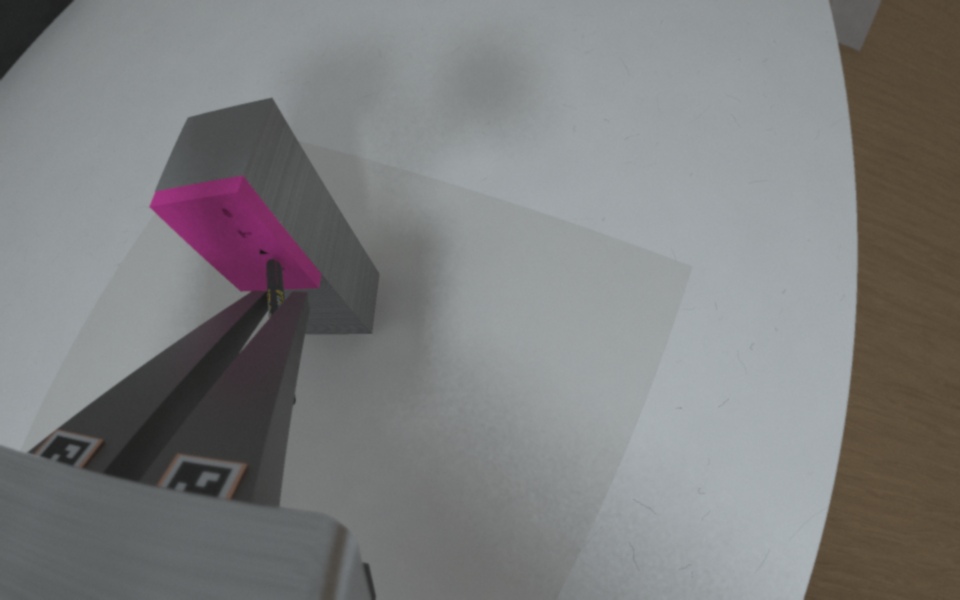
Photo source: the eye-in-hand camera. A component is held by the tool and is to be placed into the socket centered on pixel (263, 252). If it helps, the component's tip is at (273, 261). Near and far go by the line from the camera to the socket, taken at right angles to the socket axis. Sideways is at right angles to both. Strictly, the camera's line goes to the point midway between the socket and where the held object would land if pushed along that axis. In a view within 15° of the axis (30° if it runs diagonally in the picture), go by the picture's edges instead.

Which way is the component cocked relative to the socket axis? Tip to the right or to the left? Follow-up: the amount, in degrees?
Left, 10 deg
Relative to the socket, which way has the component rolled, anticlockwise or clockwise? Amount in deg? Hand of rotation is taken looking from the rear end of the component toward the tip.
Hard to tell from this view: probably between 27 deg clockwise and 23 deg anticlockwise. I'd look again from closer, or from another side.
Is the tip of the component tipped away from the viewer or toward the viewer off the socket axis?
Away
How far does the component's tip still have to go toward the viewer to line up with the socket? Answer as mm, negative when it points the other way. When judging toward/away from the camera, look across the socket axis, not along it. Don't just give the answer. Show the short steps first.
Tip at (273, 261), socket at (263, 252)
Gap along the axis ≈ 1.7 mm
Pushed straight in, it lands at (274, 257)
Its miss has a component of 2.3 px away from the viewer
Scale that way ≈ 1.14 px/mm
Offset = 2.3 / 1.14 = 2.0 mm
Answer: 2.0
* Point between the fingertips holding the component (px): (282, 298)
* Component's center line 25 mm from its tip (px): (276, 304)
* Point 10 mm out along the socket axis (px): (257, 274)
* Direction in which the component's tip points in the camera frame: [-0.32, -0.69, 0.65]
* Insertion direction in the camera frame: [0.03, -0.90, 0.42]
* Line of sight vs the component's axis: 39 deg
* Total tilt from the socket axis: 27 deg
